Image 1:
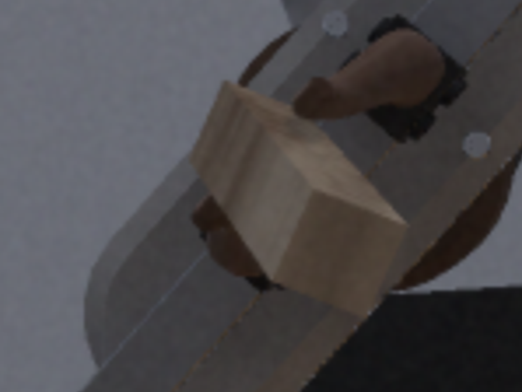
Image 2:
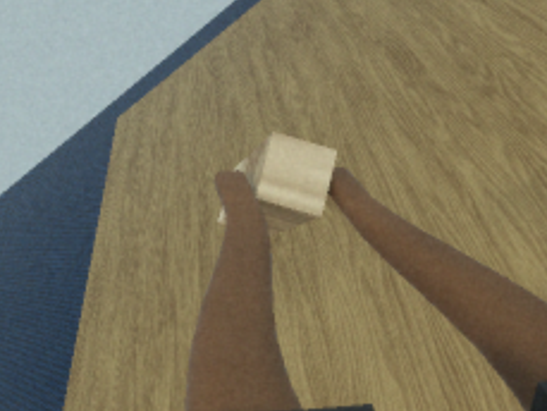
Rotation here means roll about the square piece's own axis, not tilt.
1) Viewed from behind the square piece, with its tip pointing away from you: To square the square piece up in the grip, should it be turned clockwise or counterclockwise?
Counterclockwise
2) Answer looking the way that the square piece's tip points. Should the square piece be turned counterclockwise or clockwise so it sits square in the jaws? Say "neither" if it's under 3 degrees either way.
Counterclockwise
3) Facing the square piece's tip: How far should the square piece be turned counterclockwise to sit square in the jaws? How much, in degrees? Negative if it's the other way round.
-17.4
